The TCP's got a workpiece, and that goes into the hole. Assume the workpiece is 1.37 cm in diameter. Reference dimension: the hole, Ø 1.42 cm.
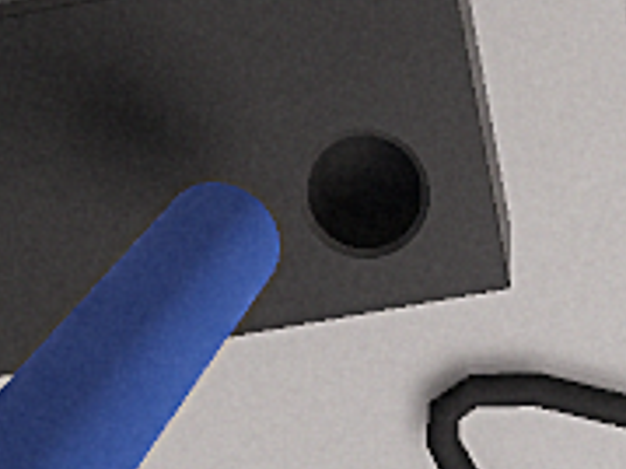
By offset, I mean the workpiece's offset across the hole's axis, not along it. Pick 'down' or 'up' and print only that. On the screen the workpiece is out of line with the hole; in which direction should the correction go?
up
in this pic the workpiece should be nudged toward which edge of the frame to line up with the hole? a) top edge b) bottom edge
a
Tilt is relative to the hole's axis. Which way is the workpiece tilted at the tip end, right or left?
Right
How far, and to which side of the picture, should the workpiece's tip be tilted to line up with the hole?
7° to the left
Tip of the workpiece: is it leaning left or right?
Right.
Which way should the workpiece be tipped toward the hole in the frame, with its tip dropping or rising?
dropping
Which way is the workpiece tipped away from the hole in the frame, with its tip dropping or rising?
rising
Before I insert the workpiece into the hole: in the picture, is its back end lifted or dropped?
Dropped
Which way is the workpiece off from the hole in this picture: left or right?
left
